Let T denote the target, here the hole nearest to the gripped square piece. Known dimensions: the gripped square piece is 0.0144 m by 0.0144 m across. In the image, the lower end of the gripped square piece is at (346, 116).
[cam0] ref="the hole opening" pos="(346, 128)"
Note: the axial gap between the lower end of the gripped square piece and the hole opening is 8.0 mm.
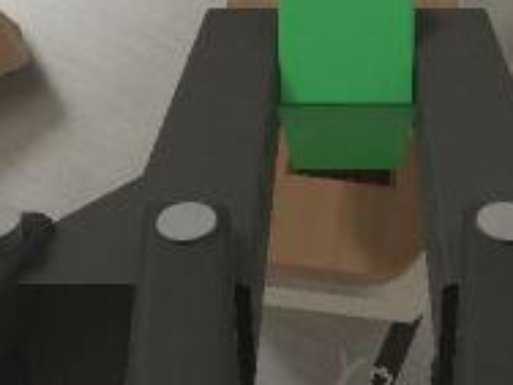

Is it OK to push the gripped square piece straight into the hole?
No. Turn the gripped square piece 7° clockwise, as seen from its back end. Then push it straight in.

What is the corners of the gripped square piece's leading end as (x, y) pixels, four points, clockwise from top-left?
(298, 69), (394, 69), (396, 166), (296, 166)

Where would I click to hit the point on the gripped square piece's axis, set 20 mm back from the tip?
(346, 81)

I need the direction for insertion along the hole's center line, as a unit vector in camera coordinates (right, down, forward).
[0.00, 0.36, 0.93]

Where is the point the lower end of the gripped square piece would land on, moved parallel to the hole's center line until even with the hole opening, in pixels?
(346, 128)

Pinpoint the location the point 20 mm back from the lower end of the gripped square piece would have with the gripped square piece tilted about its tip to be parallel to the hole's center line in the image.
(346, 81)
